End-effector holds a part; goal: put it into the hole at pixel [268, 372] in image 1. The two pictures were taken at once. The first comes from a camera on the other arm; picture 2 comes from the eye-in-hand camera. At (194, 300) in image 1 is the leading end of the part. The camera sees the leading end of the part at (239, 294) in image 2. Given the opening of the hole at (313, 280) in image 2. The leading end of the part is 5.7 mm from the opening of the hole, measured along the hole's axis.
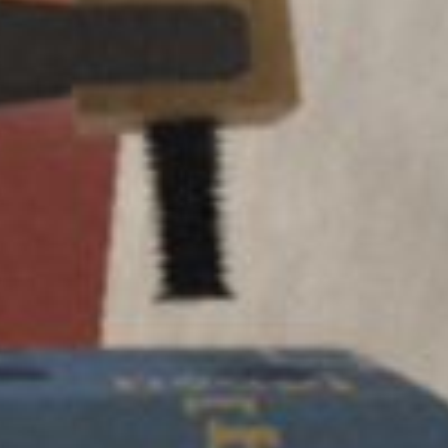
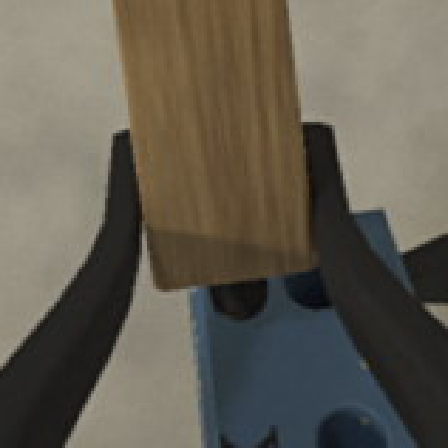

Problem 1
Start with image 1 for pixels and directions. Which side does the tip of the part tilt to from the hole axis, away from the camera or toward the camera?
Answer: Toward
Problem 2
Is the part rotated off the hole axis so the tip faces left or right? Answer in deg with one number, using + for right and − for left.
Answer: +3
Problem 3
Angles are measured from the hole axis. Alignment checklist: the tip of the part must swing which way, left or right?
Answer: left
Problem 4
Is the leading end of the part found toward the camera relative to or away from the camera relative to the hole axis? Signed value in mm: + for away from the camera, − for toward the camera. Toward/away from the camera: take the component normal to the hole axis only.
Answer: +13
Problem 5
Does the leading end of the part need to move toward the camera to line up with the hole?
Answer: Yes
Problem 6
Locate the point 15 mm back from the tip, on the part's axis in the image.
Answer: (184, 165)
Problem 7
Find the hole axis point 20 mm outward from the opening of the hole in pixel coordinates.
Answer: (263, 172)
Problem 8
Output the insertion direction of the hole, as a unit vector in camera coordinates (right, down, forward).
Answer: [0.00, 0.99, -0.14]
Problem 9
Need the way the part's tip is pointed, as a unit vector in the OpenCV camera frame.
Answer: [0.05, 0.97, -0.22]
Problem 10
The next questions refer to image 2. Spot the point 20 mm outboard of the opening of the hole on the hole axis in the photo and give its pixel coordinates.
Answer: (316, 193)
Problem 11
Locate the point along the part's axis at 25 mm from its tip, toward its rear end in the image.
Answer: (225, 187)
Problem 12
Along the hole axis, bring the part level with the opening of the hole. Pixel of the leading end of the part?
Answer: (239, 319)
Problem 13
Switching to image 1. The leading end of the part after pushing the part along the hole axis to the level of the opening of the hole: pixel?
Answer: (195, 353)
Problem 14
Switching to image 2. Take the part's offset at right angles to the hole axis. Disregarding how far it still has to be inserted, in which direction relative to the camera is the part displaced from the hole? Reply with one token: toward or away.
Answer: toward
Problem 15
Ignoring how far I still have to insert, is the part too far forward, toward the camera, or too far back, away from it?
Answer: It's too far forward.
